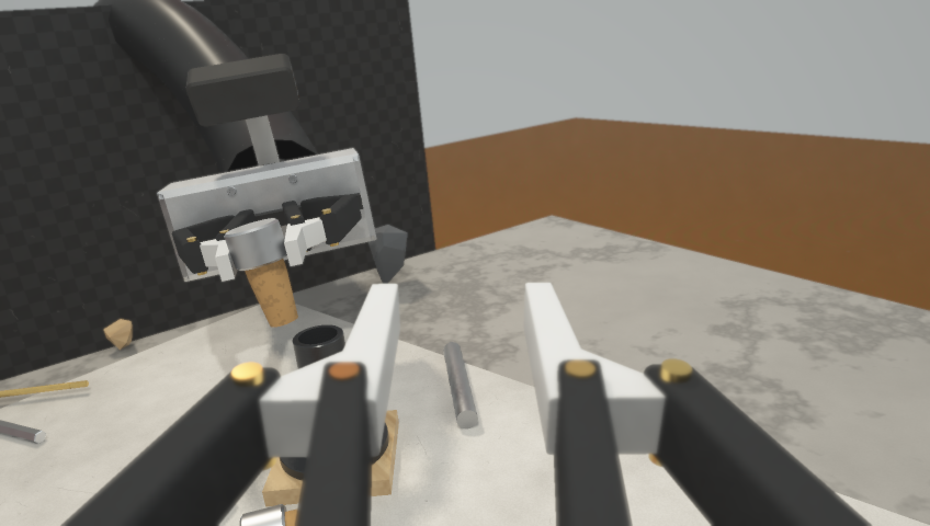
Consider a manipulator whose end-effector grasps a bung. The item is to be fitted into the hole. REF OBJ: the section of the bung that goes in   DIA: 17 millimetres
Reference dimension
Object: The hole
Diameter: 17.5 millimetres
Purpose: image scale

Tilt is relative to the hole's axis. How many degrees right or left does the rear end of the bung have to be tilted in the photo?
8° right.

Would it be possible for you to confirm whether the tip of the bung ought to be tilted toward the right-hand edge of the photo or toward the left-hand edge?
It ought to be tilted toward the left-hand edge.

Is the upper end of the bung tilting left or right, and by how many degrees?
Left, 8 degrees

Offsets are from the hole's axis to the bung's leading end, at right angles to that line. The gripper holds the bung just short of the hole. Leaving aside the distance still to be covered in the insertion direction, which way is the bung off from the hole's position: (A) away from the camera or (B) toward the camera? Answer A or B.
A

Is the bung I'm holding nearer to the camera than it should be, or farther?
It's farther than it should be.

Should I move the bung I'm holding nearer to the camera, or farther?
I should move it nearer.

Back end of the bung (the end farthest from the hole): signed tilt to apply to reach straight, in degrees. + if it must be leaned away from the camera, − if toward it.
-7°

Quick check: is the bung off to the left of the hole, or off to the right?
It's off to the left.

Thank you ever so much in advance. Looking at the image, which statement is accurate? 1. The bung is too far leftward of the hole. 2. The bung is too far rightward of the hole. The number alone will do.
1
